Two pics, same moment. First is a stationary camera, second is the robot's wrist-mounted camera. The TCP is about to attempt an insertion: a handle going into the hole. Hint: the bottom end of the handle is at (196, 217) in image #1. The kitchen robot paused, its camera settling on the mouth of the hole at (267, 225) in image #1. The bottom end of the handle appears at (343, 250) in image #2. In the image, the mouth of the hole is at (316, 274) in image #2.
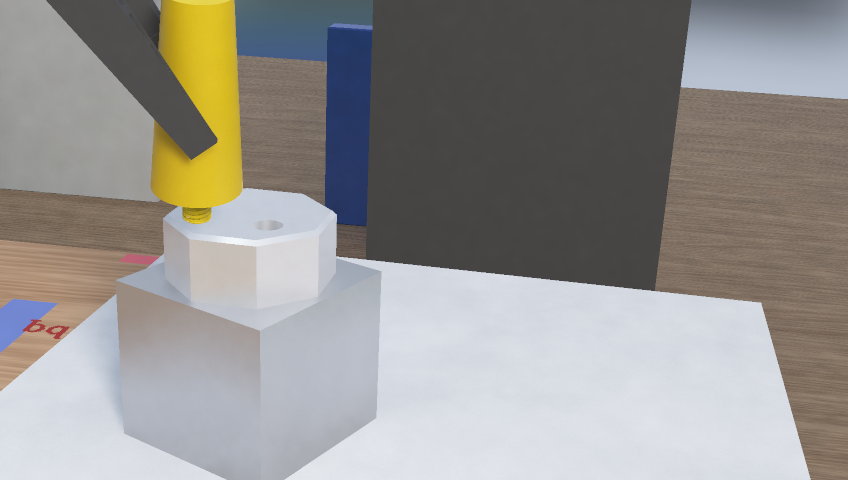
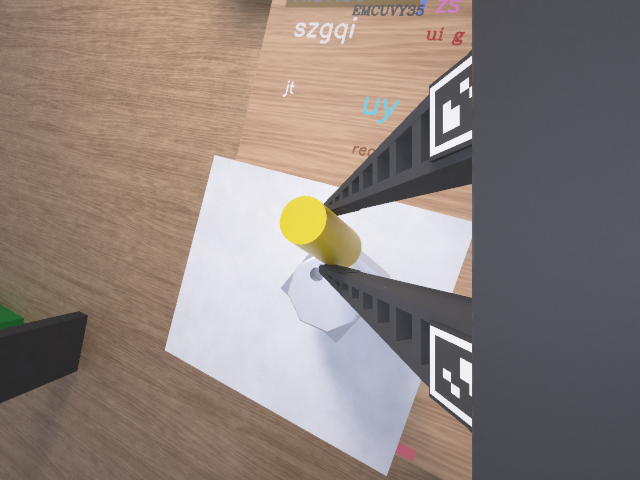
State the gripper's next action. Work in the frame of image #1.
Tilt the handle's back end 2° left and 12° away from the camera, pivoting on its tip. Move the handle 24.6 mm right and 19.1 mm away from the camera. Then push it straight in.
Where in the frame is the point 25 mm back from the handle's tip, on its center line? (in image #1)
(197, 151)
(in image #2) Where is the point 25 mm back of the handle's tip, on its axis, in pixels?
(334, 243)
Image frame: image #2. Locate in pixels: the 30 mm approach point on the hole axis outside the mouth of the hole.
(303, 280)
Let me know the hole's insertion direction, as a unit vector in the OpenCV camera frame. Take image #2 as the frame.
[0.28, 0.00, 0.96]
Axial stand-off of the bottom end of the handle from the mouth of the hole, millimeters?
9.9 mm
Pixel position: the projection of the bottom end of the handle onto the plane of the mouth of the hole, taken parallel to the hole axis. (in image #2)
(345, 249)
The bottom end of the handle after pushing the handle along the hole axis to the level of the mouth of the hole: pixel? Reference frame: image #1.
(197, 244)
